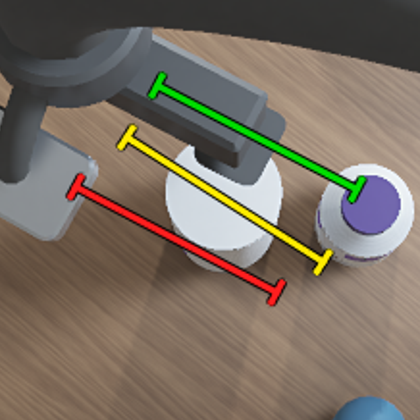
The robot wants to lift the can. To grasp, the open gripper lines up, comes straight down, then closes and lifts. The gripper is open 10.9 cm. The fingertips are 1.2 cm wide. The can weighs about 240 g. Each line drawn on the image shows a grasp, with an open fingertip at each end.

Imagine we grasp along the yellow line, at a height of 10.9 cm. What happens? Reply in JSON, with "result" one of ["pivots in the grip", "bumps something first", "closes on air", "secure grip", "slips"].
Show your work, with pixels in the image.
Open fingertips: [126, 137] and [323, 261]
Way in: clear.
The fingers overlap it by 2.5 cm from their tips.
Width at the pads: 5.2 cm
Once gripped, the pads press on it head-on.
Weight: about 240 g
Center of mass: [224, 208], 0.0 cm horizontally from the middle of where it's gripped
The pads can hold that.
Answer: {"result": "secure grip"}
